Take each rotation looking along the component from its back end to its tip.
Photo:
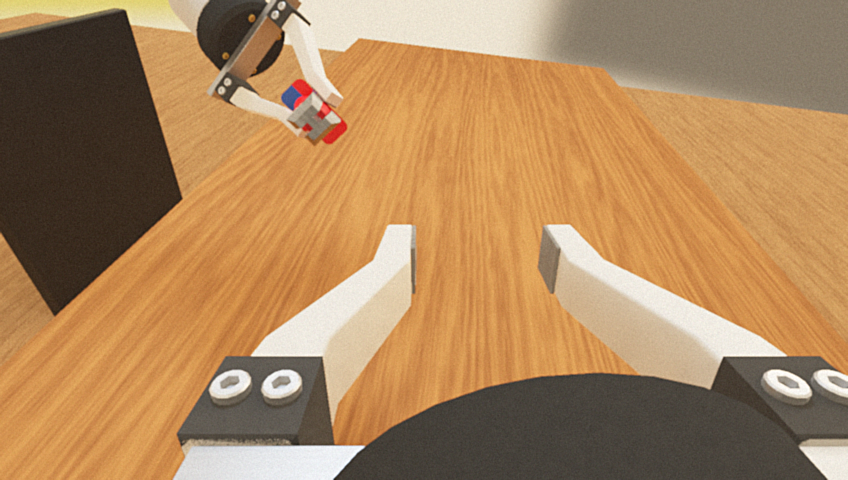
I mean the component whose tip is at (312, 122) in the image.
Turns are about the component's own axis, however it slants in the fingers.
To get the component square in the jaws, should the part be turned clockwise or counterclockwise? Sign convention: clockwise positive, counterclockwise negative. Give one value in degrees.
7

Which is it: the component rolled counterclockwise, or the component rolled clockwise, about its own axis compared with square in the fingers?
counterclockwise
